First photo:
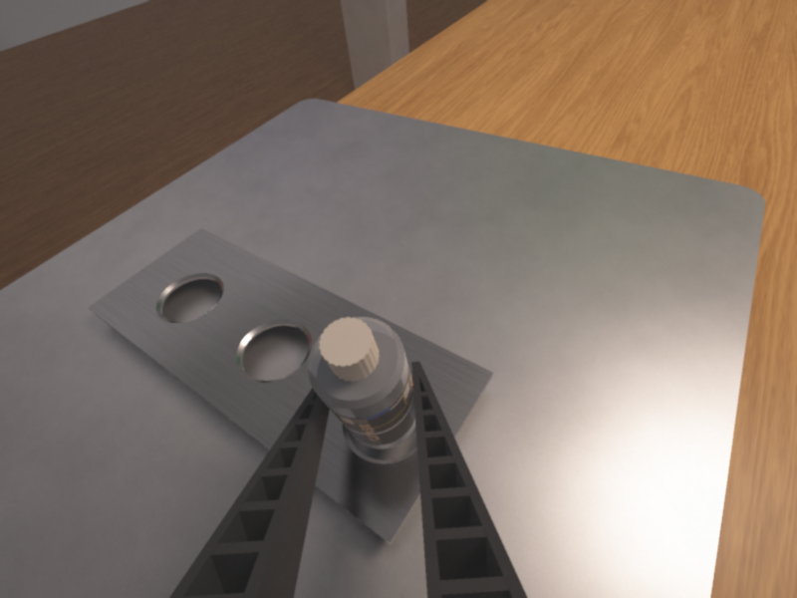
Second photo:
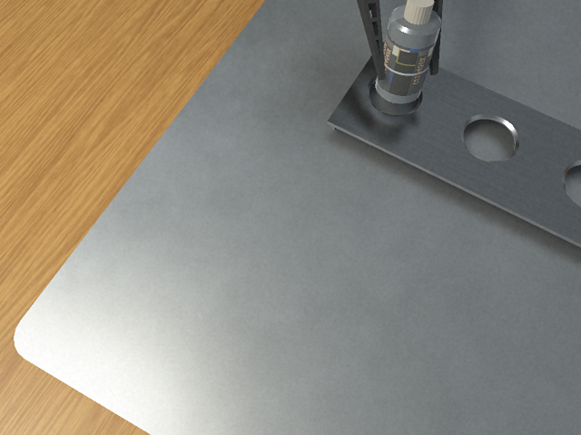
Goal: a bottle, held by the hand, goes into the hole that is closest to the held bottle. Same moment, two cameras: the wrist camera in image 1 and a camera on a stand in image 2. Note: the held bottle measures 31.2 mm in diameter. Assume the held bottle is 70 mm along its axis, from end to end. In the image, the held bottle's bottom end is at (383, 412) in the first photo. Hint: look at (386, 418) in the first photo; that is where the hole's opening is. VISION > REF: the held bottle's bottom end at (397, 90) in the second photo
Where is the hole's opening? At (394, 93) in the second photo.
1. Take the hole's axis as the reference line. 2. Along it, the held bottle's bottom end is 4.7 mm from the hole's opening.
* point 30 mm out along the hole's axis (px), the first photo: (377, 384)
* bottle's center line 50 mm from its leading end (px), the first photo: (359, 367)
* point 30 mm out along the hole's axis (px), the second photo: (403, 64)
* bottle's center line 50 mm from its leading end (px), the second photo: (413, 28)
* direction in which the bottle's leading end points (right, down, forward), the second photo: [-0.04, 0.59, 0.81]
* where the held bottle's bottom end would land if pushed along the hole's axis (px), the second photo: (396, 94)
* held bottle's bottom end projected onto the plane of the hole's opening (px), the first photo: (384, 417)

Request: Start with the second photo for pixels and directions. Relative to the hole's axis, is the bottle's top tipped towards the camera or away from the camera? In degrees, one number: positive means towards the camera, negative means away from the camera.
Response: -9.7

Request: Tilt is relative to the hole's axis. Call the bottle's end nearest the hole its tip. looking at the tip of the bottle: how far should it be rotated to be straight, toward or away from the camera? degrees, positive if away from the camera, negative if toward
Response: +9.7°
